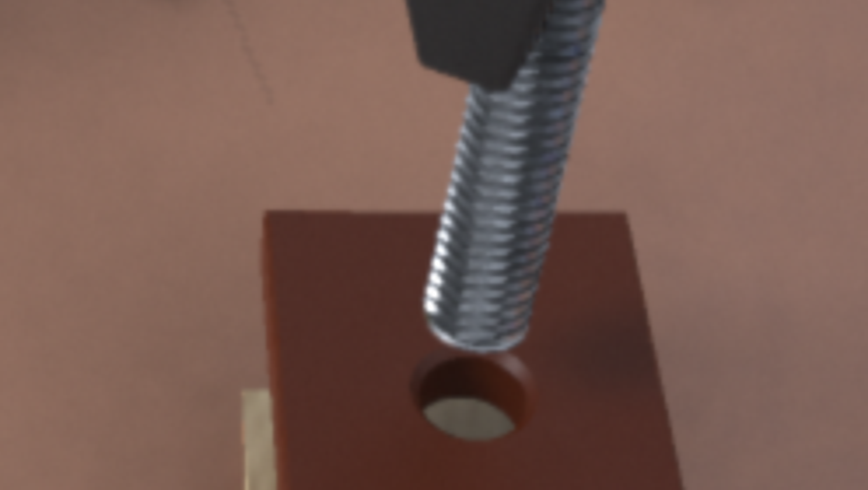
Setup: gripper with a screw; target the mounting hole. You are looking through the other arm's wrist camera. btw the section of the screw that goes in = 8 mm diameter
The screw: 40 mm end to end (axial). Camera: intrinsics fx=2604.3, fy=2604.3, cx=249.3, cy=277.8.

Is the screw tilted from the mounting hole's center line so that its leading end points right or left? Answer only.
Left
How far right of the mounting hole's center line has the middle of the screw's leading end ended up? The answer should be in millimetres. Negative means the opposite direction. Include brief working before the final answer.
Leading end at x=474, y=321, mounting hole at x=474, y=391
Gap along the axis ≈ 7.5 mm
Pushed straight in, it lands at x=463, y=386
Its miss has a component of 11.5 px left
Scale that way ≈ 13.15 px/mm
Offset = 11.5 / 13.15 = 0.9 mm
Final answer: -0.9
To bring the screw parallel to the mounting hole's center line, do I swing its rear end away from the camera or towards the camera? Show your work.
If it were straight, the screw would be seen about 43° from end-on
It's seen about 52° from end-on
Its rear end leans 52 - 43 = 9° away from the camera, so its leading end points towards the camera
Final answer: Towards
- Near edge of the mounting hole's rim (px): x=467, y=432
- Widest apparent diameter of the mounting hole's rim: 109 px
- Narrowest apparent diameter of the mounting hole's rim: 81 px
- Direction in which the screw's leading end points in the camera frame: [-0.12, 0.78, 0.62]
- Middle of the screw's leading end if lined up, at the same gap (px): x=486, y=326
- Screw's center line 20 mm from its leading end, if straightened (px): x=508, y=127
